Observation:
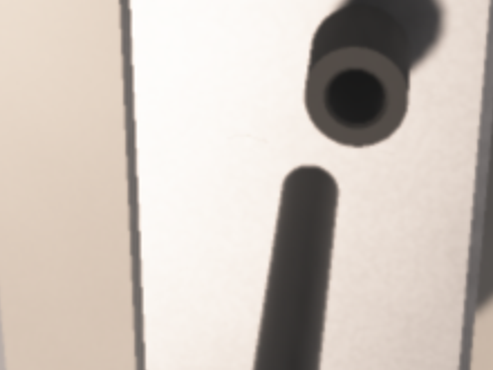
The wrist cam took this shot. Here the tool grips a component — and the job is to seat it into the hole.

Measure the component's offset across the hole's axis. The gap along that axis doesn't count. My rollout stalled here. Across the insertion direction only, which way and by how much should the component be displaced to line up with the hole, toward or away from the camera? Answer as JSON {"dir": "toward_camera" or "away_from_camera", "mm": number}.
{"dir": "away_from_camera", "mm": 1.2}

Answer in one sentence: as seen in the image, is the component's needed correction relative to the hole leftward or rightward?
Its needed correction is rightward.

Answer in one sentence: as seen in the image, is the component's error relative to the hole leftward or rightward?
Its error is leftward.

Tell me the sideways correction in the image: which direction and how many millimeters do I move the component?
Right, 3.0 mm
